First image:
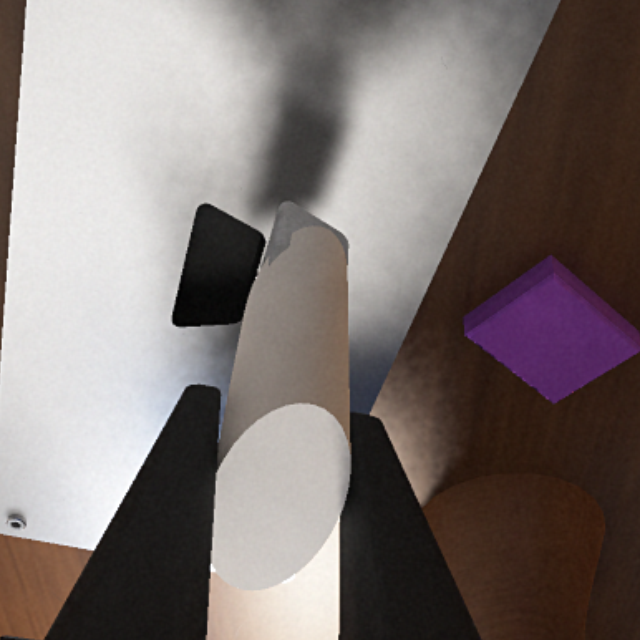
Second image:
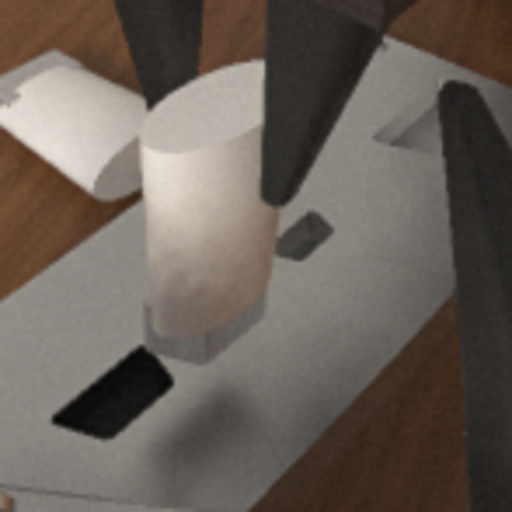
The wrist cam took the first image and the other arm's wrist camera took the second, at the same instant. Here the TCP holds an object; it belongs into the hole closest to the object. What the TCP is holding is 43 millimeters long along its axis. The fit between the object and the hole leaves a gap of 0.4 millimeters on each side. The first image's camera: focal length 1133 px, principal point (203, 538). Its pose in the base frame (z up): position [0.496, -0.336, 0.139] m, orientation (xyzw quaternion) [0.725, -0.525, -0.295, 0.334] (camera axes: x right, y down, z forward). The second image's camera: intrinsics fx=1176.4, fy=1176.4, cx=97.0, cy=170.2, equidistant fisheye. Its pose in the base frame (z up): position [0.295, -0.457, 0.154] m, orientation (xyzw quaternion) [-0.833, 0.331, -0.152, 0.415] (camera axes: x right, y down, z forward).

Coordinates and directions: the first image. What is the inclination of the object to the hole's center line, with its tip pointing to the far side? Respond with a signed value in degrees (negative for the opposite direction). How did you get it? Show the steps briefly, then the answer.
If it were straight, the object would be seen about 40° from end-on
It's seen about 36° from end-on
Its rear end leans 40 - 36 = 4° to the near side, so its tip points to the far side
Answer: +4

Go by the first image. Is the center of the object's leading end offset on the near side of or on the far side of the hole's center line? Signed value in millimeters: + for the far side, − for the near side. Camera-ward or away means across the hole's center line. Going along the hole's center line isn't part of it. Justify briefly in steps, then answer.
The first image: tip at (296, 277), hole at (218, 274)
The second image: tip at (212, 328), hole at (119, 396)
Let g be the gap along the axis, d the offset away from the first image's camera, and s the offset to the right in the first image
s ≈ 11.2 mm
In the first image it looks -0.7 mm out along the axis: 0.64 g + 0.77 d - 0.04 s = -0.7
In the second image it looks 10.9 mm out along the axis: 0.66 g - 0.63 d - 0.4 s = 10.9
Solving: g = 12.8 mm, d = -11.0 mm
Answer: -11.0

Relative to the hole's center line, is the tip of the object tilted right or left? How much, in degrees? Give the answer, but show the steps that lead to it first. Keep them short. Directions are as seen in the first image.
Tip at (296, 277)
30 mm back along its center line: (281, 428)
If it were straight, that would be at (289, 439)
The difference has a component of 9.4 px left
At about 8.3 px/mm, that's 9.4 / 8.3 = 1.1 mm
Its rear end leans asin(1.1 / 30) = 2° that way, so its tip points right
Answer: Right, 2 degrees
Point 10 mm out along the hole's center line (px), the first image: (214, 318)
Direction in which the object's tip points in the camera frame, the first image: [0.11, -0.75, 0.65]
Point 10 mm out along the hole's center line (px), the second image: (119, 355)
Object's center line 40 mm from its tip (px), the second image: (221, 119)
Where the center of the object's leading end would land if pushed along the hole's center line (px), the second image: (208, 380)
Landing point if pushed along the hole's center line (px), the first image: (299, 219)

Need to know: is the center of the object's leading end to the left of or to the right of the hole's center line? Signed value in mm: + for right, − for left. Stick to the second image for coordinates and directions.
+15.1
